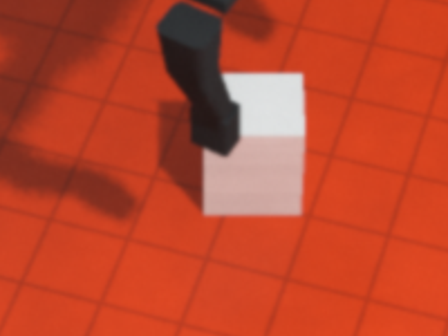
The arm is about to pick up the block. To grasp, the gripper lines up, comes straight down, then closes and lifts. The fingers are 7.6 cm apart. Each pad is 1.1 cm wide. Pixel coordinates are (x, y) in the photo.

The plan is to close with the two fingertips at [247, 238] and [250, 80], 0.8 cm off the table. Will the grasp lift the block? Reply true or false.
true
